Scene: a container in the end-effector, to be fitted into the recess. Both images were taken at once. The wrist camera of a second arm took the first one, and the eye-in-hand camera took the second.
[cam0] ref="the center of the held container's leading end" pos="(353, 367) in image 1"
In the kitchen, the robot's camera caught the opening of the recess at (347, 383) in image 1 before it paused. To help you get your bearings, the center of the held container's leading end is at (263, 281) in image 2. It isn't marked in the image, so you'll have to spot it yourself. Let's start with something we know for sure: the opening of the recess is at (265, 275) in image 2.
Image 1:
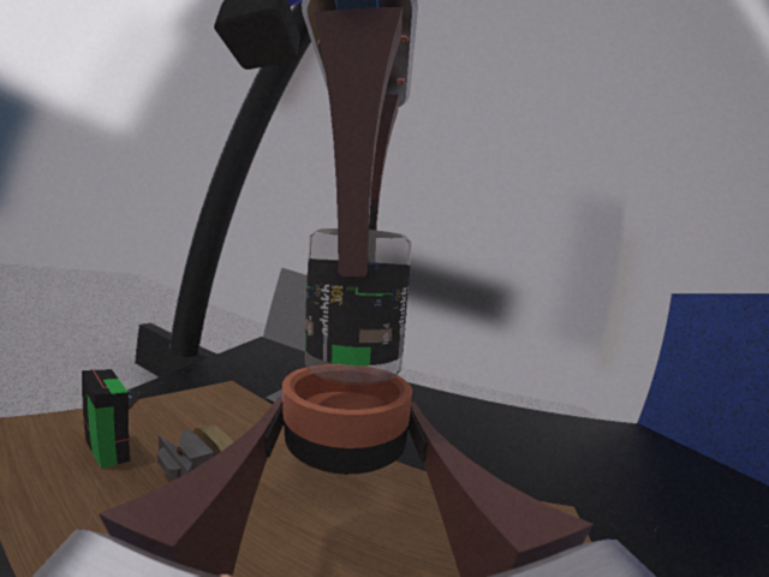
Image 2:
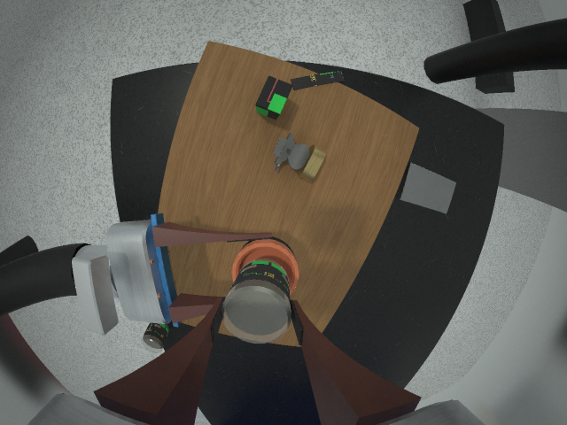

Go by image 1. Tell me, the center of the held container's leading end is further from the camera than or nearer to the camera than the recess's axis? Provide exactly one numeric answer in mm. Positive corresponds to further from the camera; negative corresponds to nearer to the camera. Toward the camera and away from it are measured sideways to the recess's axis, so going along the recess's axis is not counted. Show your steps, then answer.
Image 1: leading end at (353, 367), recess at (347, 383)
Image 2: leading end at (263, 281), recess at (265, 275)
Let g be the gap along the axis, d the offset away from image 1's camera, and s the offset to the right in image 1
s ≈ 2.3 mm
In image 1 it looks 7.2 mm out along the axis: 0.93 g + 0.38 d = 7.2
In image 2 it looks -0.9 mm across the axis (right is positive): 0.98 d + 0.2 s = -0.9
Solving: g = 8.3 mm, d = -1.4 mm
Answer: -1.4
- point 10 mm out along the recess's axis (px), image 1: (348, 362)
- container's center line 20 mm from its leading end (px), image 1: (355, 322)
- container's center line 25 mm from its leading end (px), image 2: (260, 295)
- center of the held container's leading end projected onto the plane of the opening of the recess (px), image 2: (263, 277)
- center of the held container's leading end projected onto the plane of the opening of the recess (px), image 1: (352, 385)
